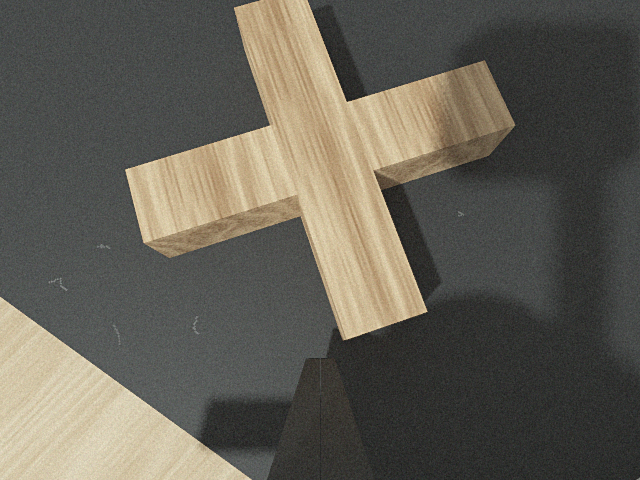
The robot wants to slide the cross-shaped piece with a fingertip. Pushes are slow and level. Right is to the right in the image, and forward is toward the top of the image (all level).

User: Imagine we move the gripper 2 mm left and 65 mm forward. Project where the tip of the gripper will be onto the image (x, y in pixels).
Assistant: (313, 137)

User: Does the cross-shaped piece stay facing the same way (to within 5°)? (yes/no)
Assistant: yes
